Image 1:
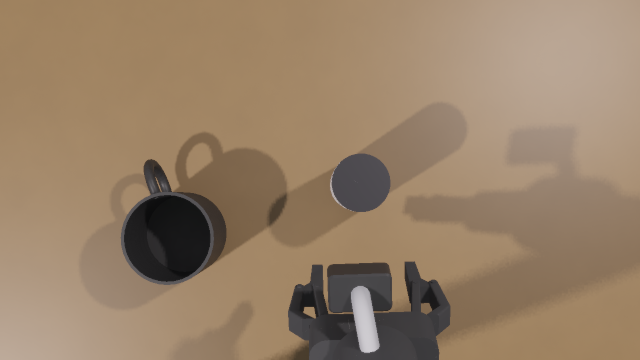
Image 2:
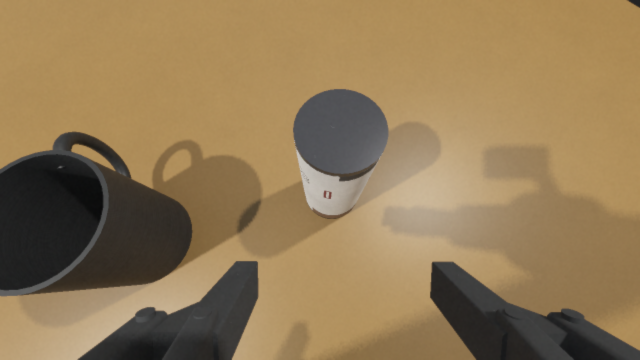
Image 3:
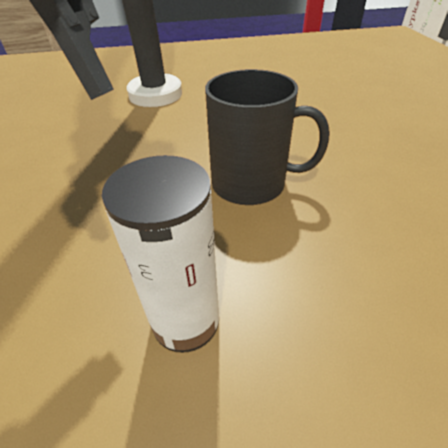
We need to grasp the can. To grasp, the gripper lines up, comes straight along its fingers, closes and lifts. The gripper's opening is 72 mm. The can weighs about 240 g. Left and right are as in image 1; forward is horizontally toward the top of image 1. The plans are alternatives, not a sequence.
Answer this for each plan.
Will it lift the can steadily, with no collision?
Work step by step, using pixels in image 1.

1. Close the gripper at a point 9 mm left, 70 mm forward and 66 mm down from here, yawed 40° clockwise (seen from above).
Open fingertips: [320, 168] and [379, 214]
Their height above the table: 81 mm
Way in: clear.
The fingers overlap it by 54 mm from their tips.
Width at the pads: 51 mm
Once gripped, the pads press on it about 5° from head-on.
Weight: about 240 g
Center of mass: [357, 183]
The pads can hold that.
Answer: Yes

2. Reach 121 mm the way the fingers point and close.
Open fingertips: [320, 212] and [391, 209]
Their height above the table: 37 mm
Way in: clear.
The fingers overlap it by 16 mm from their tips.
They only catch its edge, so the first finger pushes it aside.
Answer: No
